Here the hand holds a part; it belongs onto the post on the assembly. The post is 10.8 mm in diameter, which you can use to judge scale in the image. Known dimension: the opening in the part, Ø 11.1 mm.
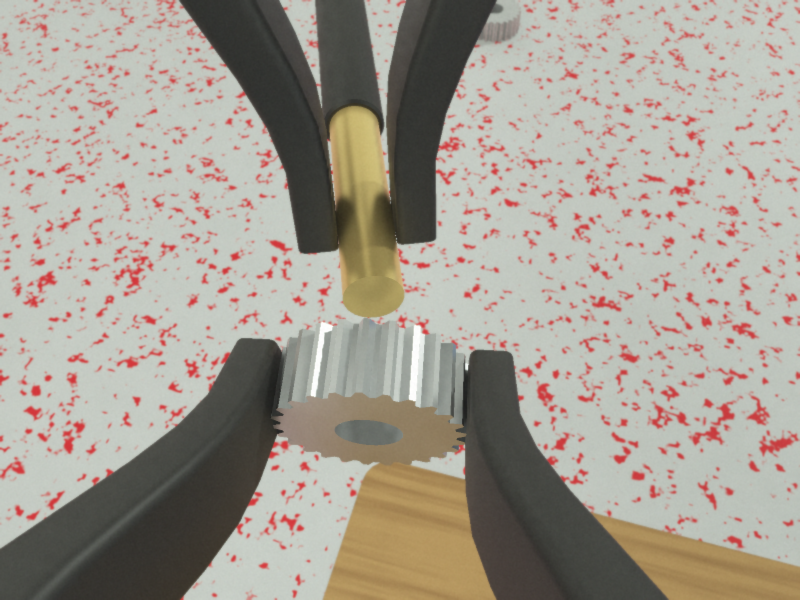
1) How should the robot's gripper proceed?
Tilt the part's back end 11° to the right and 10° toward the viewer, pivoting on its leading end. Shift the part 1.0 mm to the right and 6.2 mm toward the viewer. Then slide it straight on.
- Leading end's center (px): (375, 364)
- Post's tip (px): (373, 297)
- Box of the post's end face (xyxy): [342, 275, 404, 317]
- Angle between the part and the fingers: 33°
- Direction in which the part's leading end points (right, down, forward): [0.06, -0.85, 0.52]
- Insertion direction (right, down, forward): [-0.11, -0.74, 0.66]
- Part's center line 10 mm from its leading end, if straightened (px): (380, 414)
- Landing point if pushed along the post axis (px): (370, 320)
